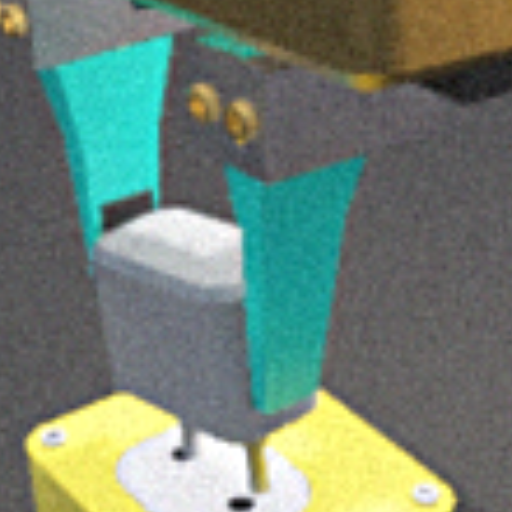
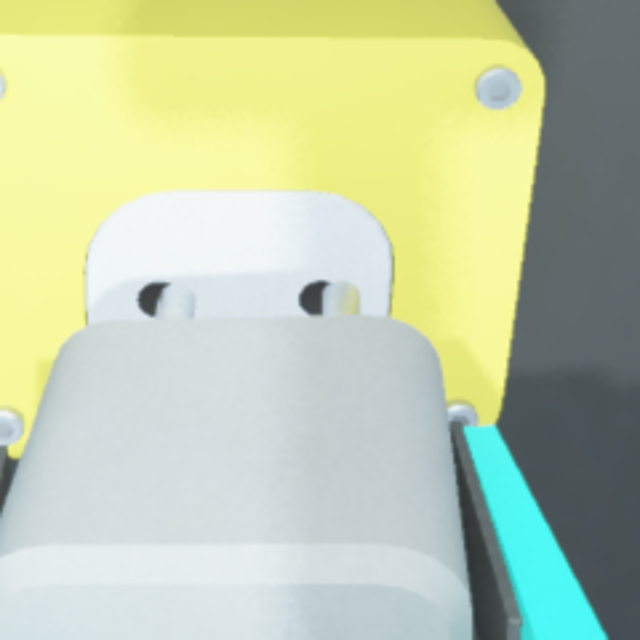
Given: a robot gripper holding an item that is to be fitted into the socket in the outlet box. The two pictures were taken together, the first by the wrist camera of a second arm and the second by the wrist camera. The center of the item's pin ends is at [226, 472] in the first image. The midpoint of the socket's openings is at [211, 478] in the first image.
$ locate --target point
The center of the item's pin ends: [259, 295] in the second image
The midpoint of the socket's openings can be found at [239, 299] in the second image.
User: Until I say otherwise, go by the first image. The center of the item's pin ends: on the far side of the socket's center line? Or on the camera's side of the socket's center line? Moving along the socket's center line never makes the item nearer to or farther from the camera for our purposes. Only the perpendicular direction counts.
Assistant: Camera's side
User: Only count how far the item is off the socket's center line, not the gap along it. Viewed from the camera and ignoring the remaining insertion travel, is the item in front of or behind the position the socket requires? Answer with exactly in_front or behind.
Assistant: in_front
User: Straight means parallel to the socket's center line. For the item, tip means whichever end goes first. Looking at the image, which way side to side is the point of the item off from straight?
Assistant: Right
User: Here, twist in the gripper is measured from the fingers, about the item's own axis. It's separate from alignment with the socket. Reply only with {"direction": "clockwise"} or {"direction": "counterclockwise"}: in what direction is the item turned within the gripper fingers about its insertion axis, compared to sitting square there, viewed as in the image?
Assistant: {"direction": "counterclockwise"}
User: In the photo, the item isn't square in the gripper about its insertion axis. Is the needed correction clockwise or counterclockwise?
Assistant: Clockwise
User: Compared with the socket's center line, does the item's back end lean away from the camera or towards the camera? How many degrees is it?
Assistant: 4.6° away
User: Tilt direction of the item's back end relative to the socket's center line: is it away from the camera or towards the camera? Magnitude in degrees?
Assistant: 4.6° away
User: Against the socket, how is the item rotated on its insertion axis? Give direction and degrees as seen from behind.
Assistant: Anticlockwise 6.2°
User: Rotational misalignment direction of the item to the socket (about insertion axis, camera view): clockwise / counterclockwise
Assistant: counterclockwise
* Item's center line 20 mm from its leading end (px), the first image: [212, 378]
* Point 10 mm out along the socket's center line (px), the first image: [209, 434]
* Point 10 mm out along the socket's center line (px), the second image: [243, 354]
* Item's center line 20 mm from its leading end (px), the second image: [246, 423]
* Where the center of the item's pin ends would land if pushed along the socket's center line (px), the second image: [258, 285]
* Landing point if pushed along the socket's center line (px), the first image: [226, 480]
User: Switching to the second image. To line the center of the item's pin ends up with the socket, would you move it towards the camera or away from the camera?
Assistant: Away
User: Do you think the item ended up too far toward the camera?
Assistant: Yes
